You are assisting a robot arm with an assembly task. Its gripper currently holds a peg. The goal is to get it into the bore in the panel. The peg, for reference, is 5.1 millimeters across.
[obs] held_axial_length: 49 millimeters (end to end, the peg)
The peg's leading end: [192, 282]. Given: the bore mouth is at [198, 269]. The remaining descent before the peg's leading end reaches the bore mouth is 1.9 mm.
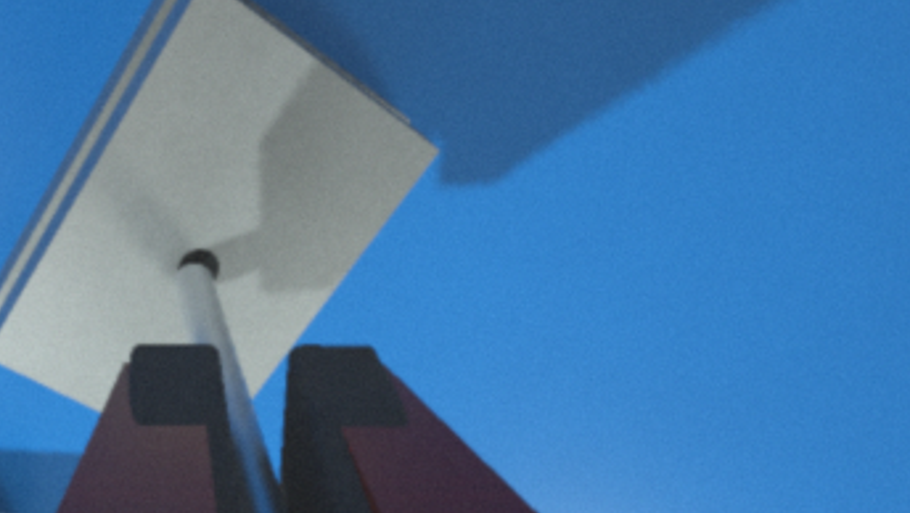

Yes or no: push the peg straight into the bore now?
No. Swing the peg's rear end 6° toward the camera, pivoting on its tip. Move the peg 1.3 mm right. Then guide it straight in.
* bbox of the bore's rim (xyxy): [177, 248, 219, 289]
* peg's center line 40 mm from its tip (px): [256, 501]
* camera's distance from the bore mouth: 13.4 cm
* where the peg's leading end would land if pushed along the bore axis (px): [190, 276]
